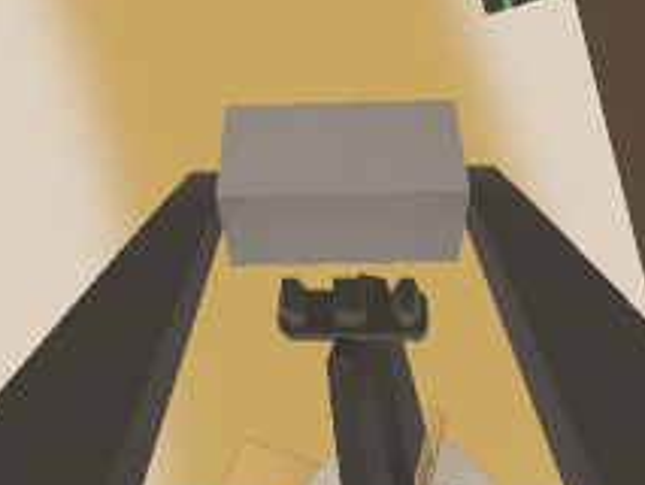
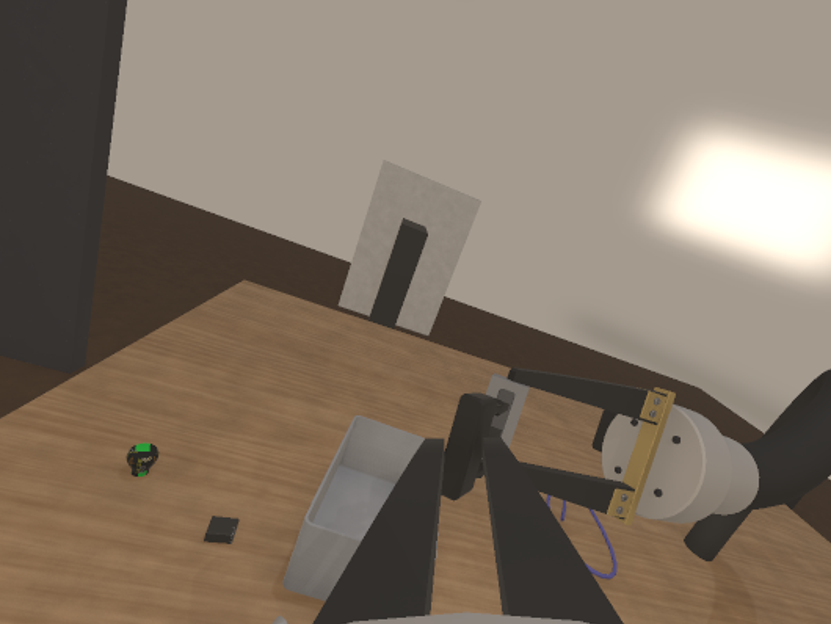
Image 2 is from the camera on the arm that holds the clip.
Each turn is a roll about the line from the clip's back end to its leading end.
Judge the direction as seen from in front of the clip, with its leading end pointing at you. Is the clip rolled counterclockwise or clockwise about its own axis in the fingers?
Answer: counterclockwise

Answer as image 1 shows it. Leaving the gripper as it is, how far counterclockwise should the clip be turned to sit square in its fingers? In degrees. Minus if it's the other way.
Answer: -19

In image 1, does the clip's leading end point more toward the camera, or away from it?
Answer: toward
